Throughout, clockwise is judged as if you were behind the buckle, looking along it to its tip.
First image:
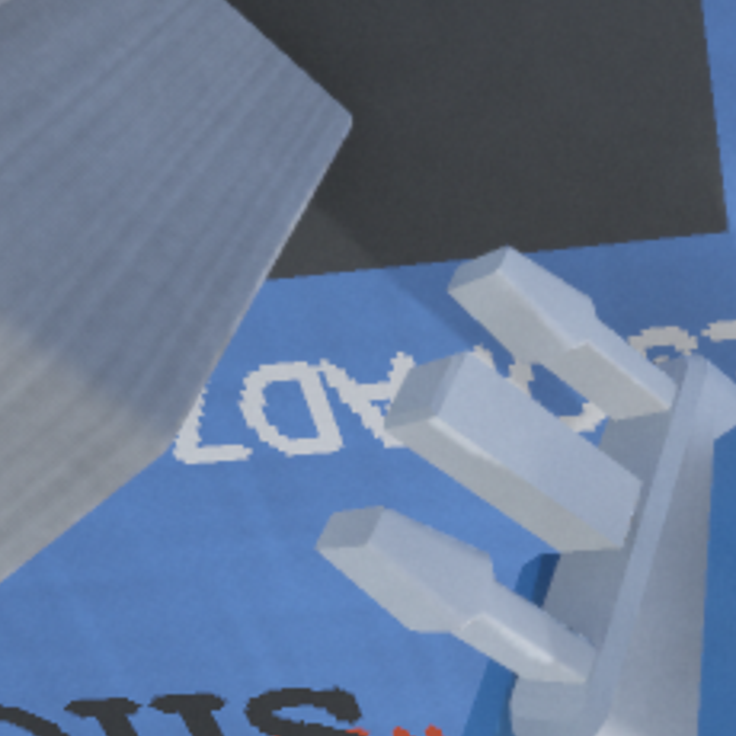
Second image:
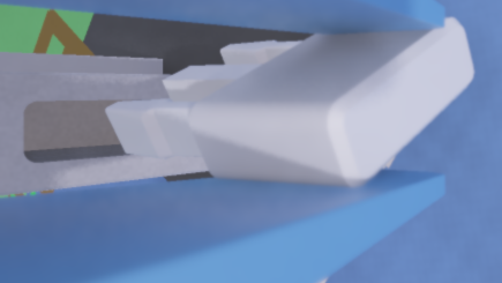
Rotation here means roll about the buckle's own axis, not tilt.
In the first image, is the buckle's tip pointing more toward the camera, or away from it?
Toward
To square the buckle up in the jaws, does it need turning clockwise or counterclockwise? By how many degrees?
26° clockwise
